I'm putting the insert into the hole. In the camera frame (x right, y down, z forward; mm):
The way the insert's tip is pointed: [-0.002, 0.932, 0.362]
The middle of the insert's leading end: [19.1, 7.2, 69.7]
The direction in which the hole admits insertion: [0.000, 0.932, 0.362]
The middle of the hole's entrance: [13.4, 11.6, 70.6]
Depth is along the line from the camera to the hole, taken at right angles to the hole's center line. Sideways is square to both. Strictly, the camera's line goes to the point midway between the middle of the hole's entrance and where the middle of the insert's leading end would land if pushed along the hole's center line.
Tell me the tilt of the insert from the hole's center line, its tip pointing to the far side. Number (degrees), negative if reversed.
0
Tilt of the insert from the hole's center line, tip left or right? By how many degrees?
0 degrees
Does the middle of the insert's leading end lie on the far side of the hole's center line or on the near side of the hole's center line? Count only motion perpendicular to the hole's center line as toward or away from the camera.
Far side
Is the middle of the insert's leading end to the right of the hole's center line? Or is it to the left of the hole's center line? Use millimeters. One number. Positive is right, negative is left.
5.4
